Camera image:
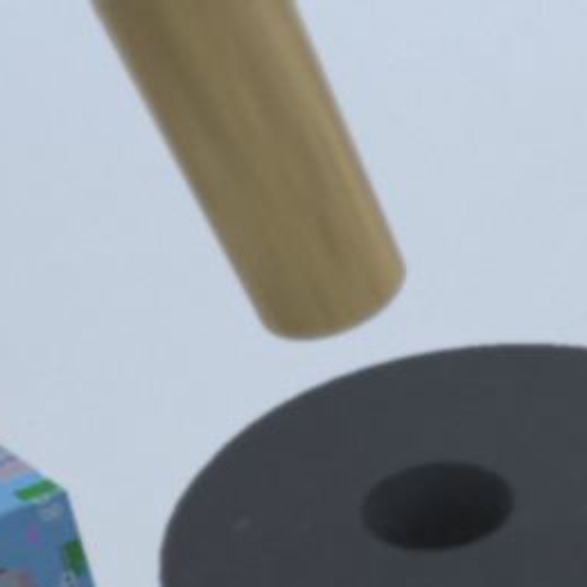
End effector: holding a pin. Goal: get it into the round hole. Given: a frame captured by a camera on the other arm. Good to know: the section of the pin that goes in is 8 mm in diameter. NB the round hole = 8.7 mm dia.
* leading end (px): [332, 289]
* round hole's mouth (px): [438, 504]
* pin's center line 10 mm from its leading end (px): [247, 112]
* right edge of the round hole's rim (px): [513, 494]
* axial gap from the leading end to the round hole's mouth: 12.9 mm
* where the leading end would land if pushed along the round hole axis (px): [369, 497]
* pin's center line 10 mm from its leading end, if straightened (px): [296, 91]
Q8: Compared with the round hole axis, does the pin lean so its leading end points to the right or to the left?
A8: right
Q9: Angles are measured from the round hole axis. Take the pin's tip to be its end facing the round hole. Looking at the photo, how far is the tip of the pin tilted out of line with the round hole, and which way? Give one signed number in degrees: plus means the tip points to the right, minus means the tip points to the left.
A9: 13°
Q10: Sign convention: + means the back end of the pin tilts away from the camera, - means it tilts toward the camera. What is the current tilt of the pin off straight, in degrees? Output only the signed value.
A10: -7
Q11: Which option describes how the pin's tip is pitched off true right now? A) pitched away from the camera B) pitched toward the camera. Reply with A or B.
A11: A
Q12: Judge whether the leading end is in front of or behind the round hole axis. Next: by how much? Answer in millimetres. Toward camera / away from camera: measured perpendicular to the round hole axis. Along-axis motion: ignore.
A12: behind, 1.7 mm
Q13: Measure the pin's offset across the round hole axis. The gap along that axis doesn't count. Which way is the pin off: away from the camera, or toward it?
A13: away
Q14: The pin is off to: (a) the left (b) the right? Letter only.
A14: a
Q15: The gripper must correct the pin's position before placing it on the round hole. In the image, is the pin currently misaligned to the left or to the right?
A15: To the left
